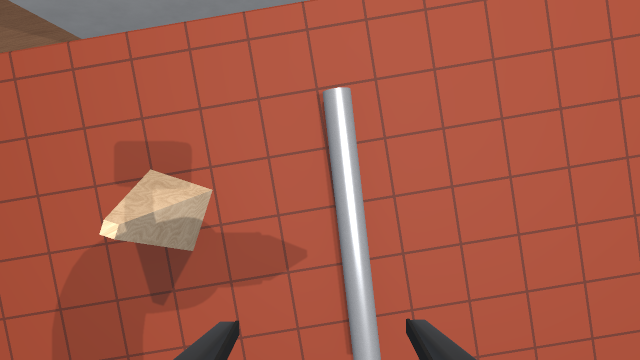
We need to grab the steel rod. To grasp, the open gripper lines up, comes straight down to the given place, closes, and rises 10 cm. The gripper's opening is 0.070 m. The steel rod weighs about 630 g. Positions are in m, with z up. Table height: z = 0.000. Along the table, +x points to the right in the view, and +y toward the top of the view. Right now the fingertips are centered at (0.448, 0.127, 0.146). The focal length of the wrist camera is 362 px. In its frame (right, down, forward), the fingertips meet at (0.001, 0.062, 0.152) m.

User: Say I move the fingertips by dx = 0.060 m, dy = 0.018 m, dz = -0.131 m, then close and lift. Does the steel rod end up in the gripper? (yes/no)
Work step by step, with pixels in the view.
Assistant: Open fingertips: (354, 230) and (444, 229)
Their height above the table: 0.015 m
Way in: a finger hits the steel rod at (353, 229).
Answer: no
